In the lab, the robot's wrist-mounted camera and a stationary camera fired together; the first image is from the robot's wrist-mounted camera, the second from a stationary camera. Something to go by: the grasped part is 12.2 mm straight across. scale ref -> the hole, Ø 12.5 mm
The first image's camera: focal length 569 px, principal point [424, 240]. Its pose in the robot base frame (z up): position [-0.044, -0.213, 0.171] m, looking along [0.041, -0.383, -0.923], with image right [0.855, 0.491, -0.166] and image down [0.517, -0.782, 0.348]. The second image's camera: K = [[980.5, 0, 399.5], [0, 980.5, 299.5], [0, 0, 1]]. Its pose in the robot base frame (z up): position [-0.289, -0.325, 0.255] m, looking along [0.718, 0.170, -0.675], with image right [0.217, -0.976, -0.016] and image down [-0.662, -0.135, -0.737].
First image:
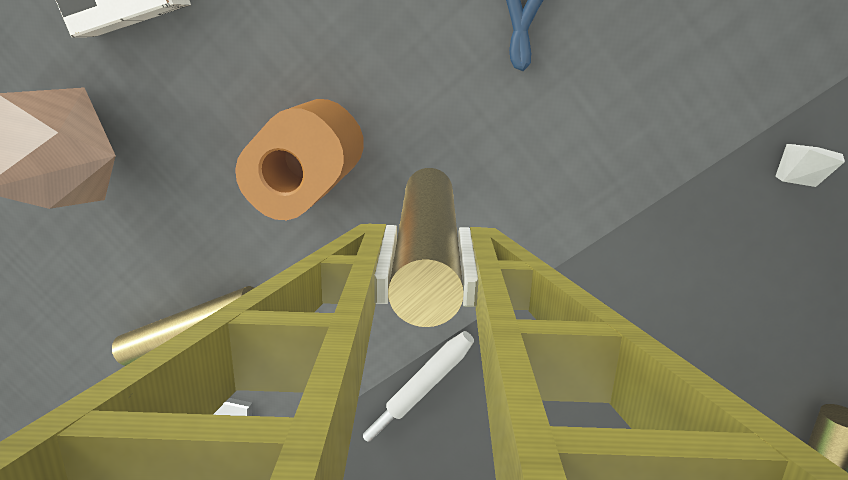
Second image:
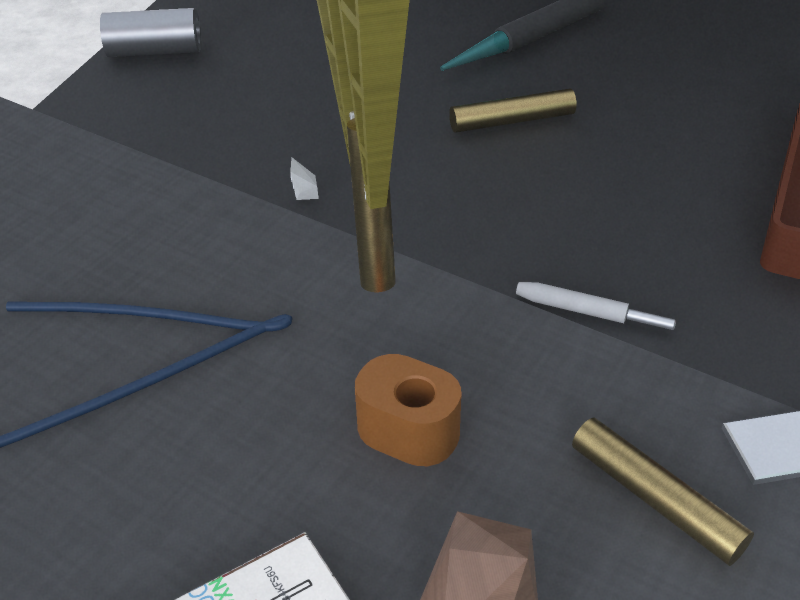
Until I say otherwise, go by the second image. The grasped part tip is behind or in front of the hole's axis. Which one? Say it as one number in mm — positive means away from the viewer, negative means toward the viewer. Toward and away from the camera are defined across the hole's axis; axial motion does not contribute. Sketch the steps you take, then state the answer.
The second image: leading end at [378, 282], hole at [415, 391]
The first image: leading end at [429, 190], hole at [281, 172]
Let g be the gap along the axis, d the offset away from the second image's camera, and s the offset to the right in the second image
s ≈ -11.5 mm
In the second image it looks 37.5 mm out along the axis: 0.67 g + 0.74 d + 0.02 s = 37.5
In the first image it looks -29.3 mm out along the axis: 0.46 g - 0.61 d + 0.65 s = -29.3
Solving: g = 9.2 mm, d = 42.7 mm
So: +42.7
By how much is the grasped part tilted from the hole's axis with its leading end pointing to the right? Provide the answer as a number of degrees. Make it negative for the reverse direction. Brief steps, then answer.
Leading end at [378, 282]
20 mm back along its center line: [374, 232]
If it were straight, that would be at [376, 237]
The difference has a component of 1.8 px to the left
At about 3.0 px/mm, that's 1.8 / 3.0 = 0.6 mm
Its rear end leans asin(0.6 / 20) = 2° that way, so its leading end points to the right
So: +2
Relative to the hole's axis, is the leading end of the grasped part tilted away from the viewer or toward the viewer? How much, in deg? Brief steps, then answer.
If it were straight, the grasped part would be seen about 49° from end-on
It's seen about 57° from end-on
Its rear end leans 57 - 49 = 8° away from the viewer, so its leading end points toward the viewer
So: Toward, 8°
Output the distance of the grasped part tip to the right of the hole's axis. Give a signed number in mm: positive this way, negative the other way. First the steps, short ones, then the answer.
Leading end at [378, 282], hole at [415, 391]
Gap along the axis ≈ 9.1 mm
Pushed straight in, it lands at [378, 301]
Its miss has a component of 34.2 px to the left
Scale that way ≈ 2.97 px/mm
Offset = 34.2 / 2.97 = 11.5 mm
So: -11.5
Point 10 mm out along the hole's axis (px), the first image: [266, 181]
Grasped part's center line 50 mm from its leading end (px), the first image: [426, 270]
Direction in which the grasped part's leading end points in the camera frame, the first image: [0.02, -0.36, 0.93]
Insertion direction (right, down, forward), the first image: [0.17, -0.35, 0.92]
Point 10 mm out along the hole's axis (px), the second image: [415, 369]
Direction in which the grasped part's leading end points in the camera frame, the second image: [0.05, 0.83, 0.56]
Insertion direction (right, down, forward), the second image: [0.02, 0.74, 0.68]
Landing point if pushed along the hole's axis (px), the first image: [434, 181]
